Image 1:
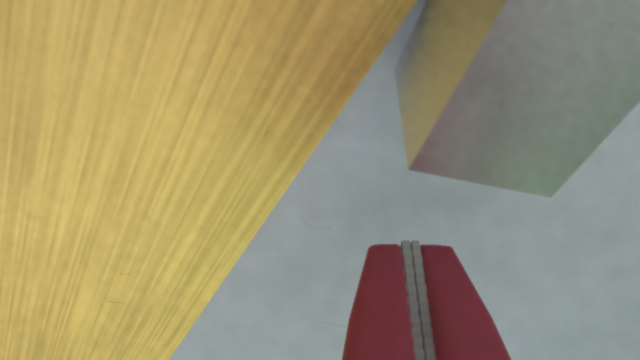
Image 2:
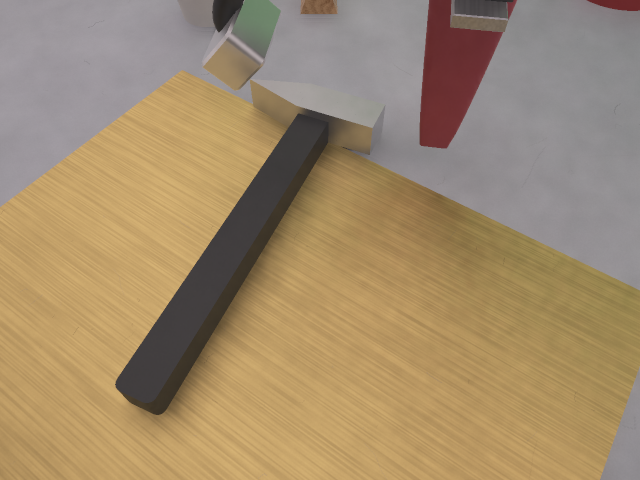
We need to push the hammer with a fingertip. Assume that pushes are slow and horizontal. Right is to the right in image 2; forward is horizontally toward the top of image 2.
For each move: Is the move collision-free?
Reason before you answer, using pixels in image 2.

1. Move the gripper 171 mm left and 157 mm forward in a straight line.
Path of the gripper's tip: (433, 139) to (202, 6)
Height above the table: 15 mm to 15 mm
After 30 mm, a finger hits the hammer at (385, 104).
Answer: No
